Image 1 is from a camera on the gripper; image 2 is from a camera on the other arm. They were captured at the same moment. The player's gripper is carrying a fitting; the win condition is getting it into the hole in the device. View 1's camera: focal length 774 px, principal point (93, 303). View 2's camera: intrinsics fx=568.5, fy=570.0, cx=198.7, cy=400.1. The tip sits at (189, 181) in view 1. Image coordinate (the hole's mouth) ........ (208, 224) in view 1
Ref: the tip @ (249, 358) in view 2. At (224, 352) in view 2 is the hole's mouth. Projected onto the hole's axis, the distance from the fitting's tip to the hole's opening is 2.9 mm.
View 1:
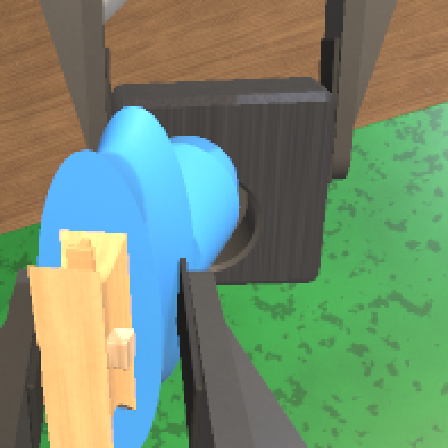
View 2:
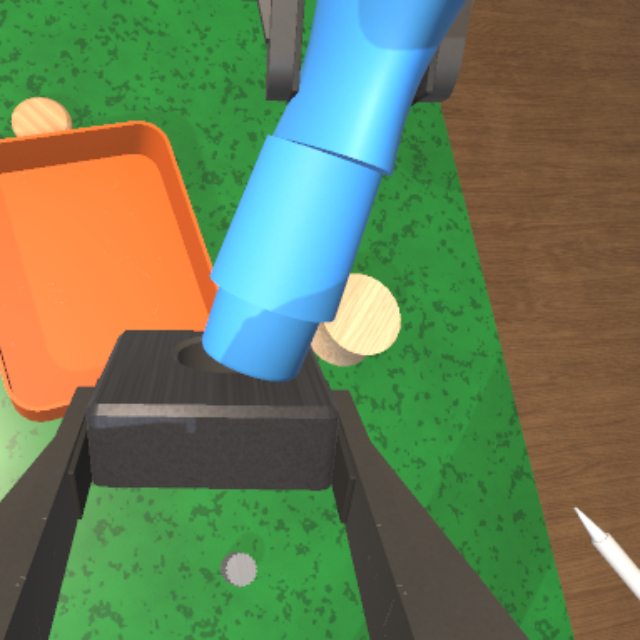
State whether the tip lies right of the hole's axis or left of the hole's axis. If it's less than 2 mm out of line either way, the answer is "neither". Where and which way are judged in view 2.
Right

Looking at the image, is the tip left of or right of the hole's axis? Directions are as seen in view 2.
Right

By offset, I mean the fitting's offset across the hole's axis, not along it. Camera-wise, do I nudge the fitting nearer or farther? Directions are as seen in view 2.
farther

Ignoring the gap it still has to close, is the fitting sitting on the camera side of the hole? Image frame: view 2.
Yes

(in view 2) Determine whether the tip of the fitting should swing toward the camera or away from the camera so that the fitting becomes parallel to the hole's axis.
Away
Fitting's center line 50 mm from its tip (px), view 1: (116, 297)
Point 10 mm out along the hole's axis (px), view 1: (214, 243)
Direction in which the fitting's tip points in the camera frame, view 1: [0.31, -0.47, 0.83]
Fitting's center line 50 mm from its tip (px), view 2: (357, 66)
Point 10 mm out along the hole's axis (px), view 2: (225, 305)
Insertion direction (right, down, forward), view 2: [0.00, 0.90, 0.44]
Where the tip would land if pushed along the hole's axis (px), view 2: (248, 372)
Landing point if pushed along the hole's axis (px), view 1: (187, 177)

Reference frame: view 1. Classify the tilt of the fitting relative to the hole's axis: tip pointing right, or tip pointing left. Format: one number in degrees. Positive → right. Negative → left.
17

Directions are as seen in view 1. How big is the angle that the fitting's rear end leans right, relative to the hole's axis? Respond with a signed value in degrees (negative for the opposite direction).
-17
